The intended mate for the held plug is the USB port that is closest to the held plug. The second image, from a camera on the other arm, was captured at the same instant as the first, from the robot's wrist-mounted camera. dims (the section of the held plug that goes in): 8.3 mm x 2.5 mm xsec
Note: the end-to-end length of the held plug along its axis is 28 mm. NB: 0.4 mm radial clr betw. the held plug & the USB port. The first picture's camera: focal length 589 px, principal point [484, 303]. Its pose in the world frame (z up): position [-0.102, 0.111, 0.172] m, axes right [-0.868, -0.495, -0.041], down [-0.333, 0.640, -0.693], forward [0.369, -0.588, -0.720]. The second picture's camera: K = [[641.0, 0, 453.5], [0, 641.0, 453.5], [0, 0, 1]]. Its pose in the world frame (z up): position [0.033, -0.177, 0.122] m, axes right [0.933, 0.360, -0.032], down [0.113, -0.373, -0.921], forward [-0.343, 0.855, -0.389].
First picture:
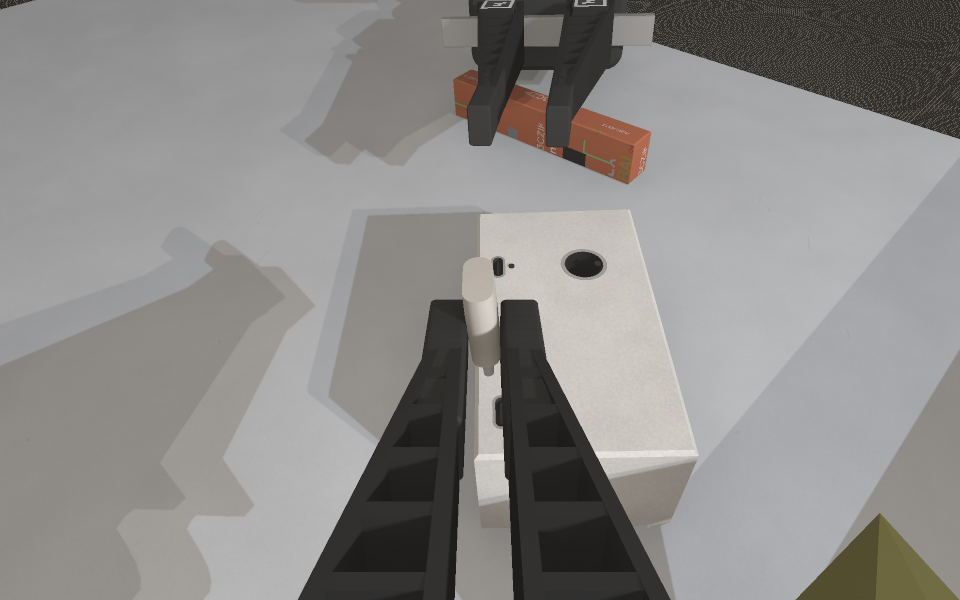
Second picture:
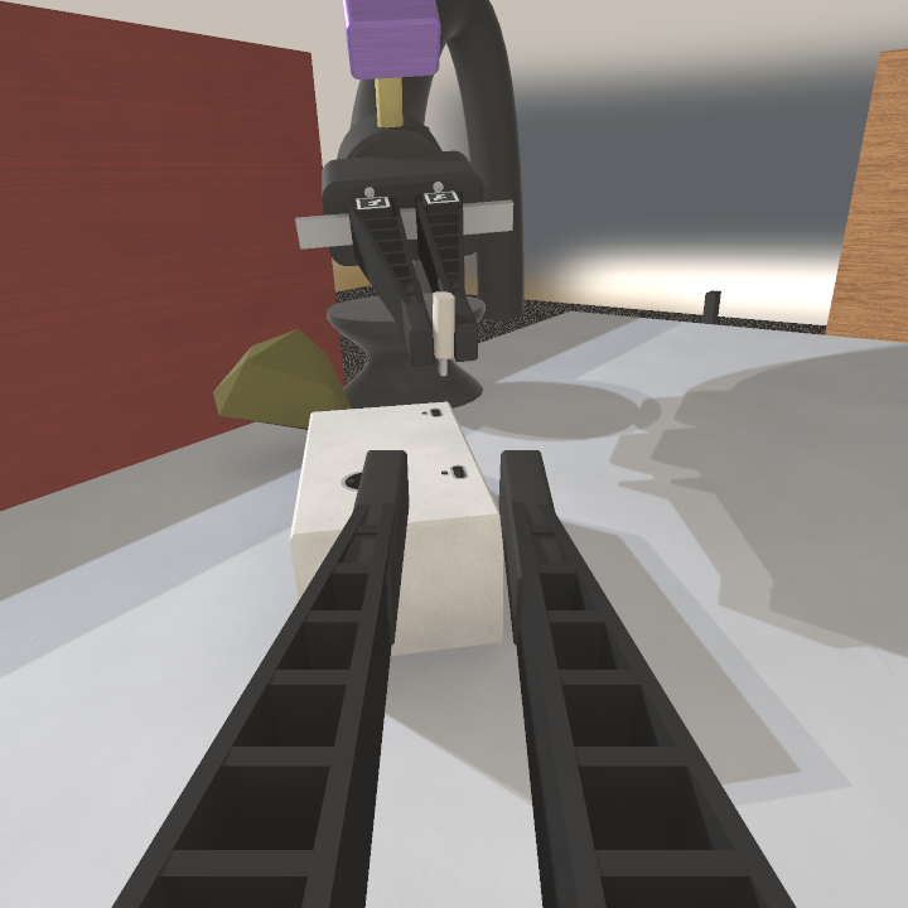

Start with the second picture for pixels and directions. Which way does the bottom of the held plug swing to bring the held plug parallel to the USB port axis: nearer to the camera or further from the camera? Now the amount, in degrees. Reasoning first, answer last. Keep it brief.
If it were straight, the held plug would be seen about 74° from end-on
It's seen about 73° from end-on
Its upper end leans 74 - 73 = 1° nearer to the camera, so its bottom points further from the camera
Answer: Nearer, 1°
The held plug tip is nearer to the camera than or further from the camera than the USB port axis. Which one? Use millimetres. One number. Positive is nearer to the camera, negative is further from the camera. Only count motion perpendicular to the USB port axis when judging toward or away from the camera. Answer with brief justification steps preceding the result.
The second picture: bottom at [442, 373], USB port at [436, 412]
The first picture: bottom at [488, 363], USB port at [501, 411]
Let g be the gap along the axis, d the offset away from the second picture's camera, and s the offset to the right in the second picture
s ≈ 3.1 mm
In the second picture it looks 14.4 mm out along the axis: 0.94 g + 0.33 d = 14.4
In the first picture it looks 11.7 mm out along the axis: 0.55 g - 0.83 d + 0.1 s = 11.7
Solving: g = 16.3 mm, d = -2.9 mm
Answer: 2.9
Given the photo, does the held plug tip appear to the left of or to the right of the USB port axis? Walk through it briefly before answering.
Bottom at [442, 373], USB port at [436, 412]
Gap along the axis ≈ 16.3 mm
Pushed straight in, it lands at [444, 414]
Its miss has a component of 8.1 px to the right
Scale that way ≈ 2.63 px/mm
Offset = 8.1 / 2.63 = 3.1 mm
Answer: Right
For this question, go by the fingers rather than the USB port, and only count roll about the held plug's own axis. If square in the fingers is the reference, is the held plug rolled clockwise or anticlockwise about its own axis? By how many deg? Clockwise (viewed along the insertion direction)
0°
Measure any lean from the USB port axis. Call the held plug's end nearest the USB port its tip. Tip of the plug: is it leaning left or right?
Left.
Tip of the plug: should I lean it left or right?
Right.
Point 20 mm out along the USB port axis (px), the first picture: [499, 364]
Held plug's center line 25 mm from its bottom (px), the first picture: [479, 290]
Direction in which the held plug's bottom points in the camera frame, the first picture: [0.09, 0.71, 0.70]
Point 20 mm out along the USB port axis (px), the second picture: [433, 361]
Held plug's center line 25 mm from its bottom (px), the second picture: [443, 304]
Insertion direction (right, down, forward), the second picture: [0.03, 0.92, 0.39]
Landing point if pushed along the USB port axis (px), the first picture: [491, 401]
